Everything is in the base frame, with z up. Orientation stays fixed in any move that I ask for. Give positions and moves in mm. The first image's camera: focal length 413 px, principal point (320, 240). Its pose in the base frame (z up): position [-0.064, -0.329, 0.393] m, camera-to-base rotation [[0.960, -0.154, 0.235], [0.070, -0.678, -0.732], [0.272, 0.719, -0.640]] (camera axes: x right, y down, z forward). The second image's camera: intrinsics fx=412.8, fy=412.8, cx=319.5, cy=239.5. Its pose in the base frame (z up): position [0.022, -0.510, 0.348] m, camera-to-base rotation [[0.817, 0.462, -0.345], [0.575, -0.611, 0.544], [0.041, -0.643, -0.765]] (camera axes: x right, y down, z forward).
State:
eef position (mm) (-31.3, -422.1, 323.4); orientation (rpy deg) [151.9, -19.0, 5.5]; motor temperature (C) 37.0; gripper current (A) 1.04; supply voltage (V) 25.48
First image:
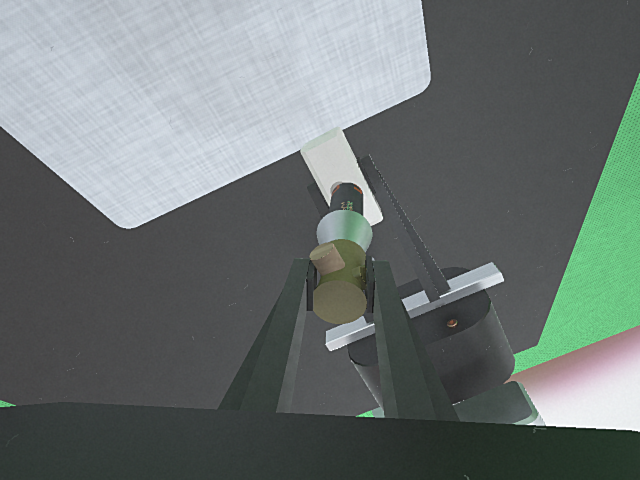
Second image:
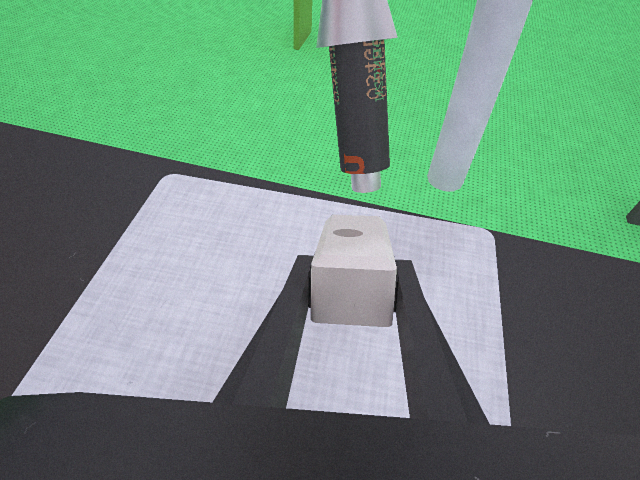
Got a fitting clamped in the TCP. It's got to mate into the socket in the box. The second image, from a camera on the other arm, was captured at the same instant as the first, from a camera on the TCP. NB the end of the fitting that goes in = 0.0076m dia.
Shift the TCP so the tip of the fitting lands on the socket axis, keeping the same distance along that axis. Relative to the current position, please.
(-3.4, -2.8, 0.1)
